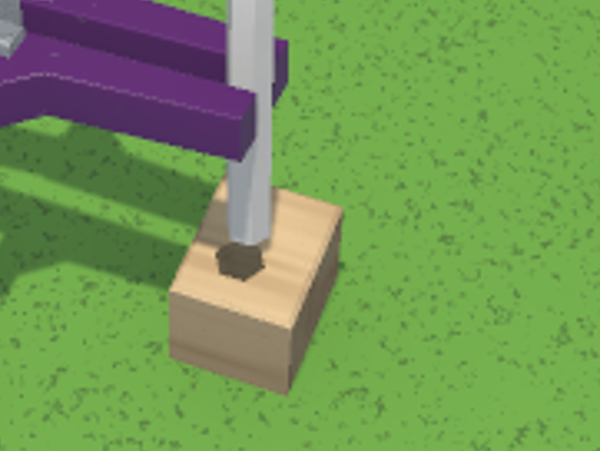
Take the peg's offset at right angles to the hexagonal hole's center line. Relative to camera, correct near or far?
Near
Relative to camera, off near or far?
Far
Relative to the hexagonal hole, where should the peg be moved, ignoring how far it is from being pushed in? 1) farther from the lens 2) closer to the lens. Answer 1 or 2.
2
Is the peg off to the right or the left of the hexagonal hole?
It's off to the right.
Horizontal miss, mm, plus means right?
1.5 mm
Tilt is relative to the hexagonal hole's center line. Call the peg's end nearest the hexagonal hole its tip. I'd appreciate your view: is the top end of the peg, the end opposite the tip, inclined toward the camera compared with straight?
No
